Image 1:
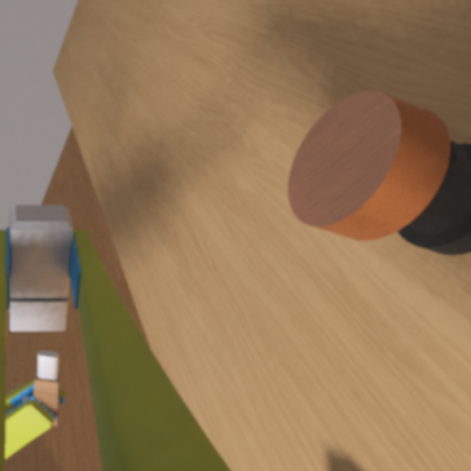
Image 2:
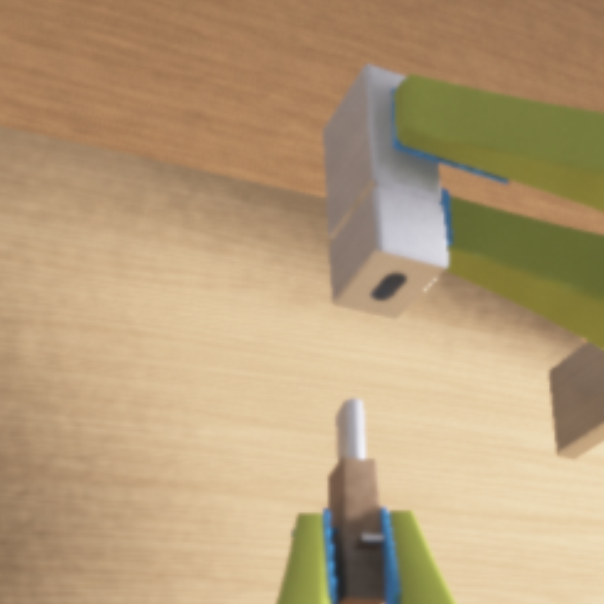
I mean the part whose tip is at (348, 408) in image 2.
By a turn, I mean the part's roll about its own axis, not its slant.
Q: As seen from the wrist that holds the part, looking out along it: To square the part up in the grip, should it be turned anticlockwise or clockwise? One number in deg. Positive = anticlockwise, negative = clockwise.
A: +14
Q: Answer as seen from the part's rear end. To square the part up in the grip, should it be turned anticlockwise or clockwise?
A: anticlockwise
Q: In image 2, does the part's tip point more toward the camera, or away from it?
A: away
